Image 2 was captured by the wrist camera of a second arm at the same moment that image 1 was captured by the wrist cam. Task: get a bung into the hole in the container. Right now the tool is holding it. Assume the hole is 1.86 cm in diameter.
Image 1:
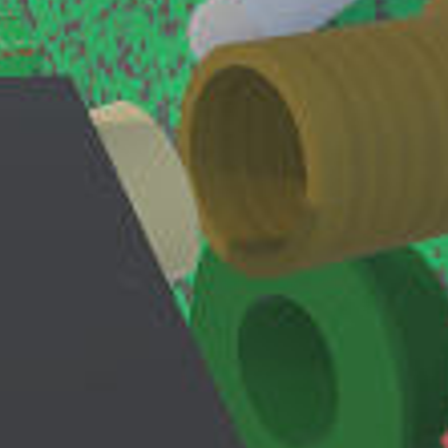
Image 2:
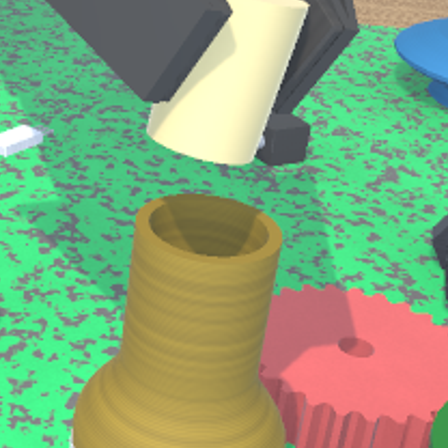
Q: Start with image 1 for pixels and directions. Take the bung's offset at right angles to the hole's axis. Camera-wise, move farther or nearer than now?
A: Farther

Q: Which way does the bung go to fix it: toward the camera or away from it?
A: Away from the camera, 3 mm.

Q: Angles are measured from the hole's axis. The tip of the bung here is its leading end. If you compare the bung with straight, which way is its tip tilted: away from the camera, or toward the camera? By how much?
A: Toward the camera, 6 degrees

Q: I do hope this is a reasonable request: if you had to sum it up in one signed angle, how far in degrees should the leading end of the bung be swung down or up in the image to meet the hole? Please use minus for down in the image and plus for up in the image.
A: -10°

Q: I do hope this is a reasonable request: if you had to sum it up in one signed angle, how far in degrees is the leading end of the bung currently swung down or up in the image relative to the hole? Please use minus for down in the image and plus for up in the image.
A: +10°

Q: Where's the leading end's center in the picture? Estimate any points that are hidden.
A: (148, 190)

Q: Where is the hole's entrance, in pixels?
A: (244, 162)

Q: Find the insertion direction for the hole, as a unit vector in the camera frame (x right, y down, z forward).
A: [0.86, -0.20, 0.46]

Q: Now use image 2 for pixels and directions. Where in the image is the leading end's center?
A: (199, 143)

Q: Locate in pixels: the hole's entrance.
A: (208, 226)

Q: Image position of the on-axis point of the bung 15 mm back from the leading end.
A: (227, 49)

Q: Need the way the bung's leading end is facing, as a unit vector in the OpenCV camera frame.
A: [-0.22, 0.92, 0.33]

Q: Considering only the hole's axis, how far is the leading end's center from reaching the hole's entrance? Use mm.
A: 13 mm

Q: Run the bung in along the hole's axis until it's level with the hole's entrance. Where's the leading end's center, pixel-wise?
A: (189, 219)

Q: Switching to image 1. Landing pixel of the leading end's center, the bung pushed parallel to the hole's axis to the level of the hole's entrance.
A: (266, 166)
